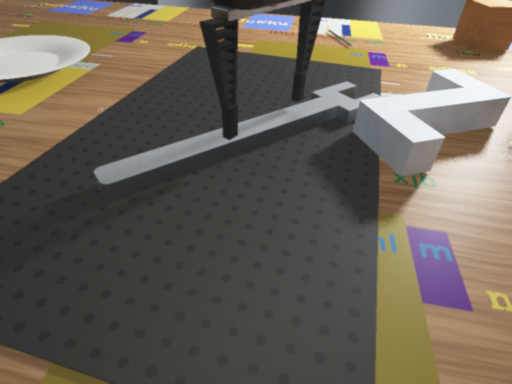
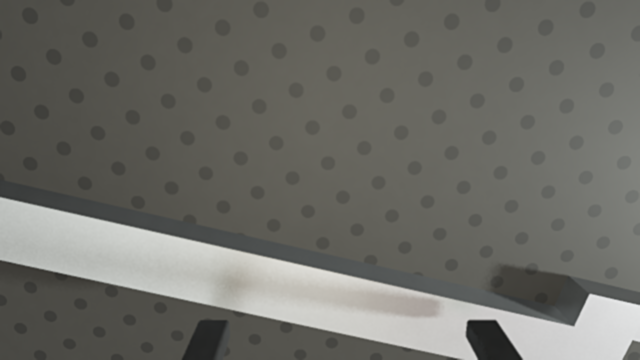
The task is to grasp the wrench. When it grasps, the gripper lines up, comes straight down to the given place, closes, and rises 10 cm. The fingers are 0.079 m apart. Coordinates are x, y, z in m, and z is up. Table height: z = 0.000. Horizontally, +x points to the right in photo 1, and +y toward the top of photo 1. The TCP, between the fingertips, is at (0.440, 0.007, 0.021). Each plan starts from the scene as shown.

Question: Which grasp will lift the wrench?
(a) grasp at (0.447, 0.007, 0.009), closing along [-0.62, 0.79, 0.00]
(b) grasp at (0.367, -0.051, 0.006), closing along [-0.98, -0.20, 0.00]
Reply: (a)

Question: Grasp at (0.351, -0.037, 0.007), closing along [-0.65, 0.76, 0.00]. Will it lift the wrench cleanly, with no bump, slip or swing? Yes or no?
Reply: No

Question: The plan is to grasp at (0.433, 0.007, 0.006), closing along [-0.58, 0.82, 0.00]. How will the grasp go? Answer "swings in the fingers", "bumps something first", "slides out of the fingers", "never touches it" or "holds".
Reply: holds

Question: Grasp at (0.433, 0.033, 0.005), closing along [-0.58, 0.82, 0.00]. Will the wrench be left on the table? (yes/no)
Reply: no

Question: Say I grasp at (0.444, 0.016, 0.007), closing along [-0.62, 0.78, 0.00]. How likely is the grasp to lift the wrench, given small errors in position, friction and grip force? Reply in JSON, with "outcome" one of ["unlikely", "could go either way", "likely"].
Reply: {"outcome": "likely"}

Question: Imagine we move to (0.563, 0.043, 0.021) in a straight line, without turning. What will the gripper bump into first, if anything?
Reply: The Z-shaped block

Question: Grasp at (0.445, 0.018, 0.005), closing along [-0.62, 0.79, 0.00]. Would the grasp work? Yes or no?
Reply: Yes

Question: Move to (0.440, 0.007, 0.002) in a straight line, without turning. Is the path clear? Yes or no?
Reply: No

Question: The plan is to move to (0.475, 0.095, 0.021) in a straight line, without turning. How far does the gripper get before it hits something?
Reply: All the way

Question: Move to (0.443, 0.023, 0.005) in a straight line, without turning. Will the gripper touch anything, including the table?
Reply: Yes
